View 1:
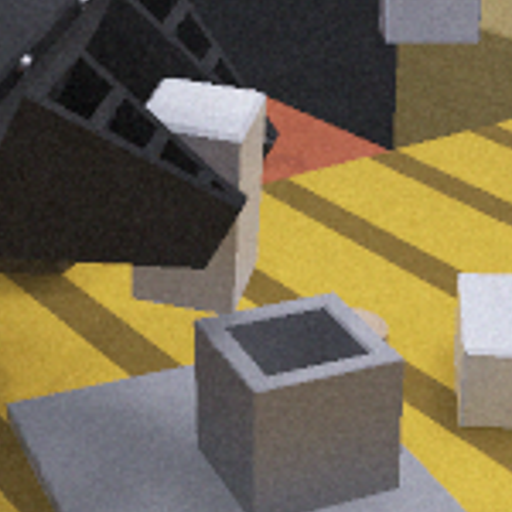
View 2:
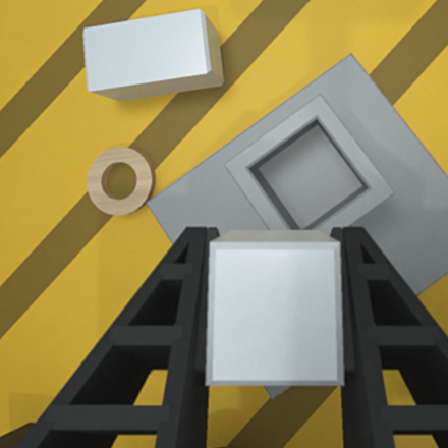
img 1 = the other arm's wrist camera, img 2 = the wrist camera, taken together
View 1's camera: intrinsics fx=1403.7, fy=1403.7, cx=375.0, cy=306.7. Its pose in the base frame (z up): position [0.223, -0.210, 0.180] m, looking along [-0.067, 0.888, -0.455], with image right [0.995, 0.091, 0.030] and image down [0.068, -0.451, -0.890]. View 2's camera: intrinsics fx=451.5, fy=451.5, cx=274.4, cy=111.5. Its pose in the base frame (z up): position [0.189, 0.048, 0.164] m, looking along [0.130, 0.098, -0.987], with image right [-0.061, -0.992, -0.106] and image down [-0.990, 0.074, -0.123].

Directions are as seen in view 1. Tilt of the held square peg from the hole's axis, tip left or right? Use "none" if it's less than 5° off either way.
none
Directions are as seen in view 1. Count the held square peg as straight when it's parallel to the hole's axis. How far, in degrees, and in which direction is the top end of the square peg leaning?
3° to the right
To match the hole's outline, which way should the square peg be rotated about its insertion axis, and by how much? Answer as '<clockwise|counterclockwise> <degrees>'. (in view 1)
counterclockwise 35
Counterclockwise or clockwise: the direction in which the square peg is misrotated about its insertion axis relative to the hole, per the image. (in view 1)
clockwise
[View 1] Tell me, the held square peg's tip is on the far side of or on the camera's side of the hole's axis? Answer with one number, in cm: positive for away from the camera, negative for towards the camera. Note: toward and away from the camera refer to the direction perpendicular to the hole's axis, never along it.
+1.39
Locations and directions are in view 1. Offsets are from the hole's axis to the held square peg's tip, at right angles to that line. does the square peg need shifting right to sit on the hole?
yes
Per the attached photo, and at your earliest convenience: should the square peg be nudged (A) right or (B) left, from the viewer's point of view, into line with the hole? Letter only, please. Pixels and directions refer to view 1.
A
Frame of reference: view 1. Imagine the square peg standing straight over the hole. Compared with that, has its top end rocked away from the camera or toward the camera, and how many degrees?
Toward the camera, 7 degrees.
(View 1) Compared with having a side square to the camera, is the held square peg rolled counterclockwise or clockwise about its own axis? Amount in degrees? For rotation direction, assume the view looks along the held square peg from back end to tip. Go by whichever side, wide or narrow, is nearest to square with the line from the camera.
14° clockwise
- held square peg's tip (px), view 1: [195, 283]
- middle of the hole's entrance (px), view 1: [296, 338]
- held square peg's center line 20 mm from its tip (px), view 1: [198, 204]
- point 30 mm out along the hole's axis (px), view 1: [297, 208]
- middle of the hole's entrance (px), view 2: [307, 178]
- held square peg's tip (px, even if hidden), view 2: [274, 274]
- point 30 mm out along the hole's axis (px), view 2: [302, 181]
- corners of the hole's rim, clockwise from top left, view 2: [247, 168], [316, 118], [368, 188], [297, 240]
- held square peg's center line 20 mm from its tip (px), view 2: [274, 288]
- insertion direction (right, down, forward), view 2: [0.11, 0.12, 0.99]
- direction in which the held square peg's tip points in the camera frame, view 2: [0.00, 0.20, 0.98]
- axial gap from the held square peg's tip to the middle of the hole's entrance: 0.64 cm
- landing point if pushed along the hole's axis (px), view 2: [277, 268]
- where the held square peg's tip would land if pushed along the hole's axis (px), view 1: [196, 309]
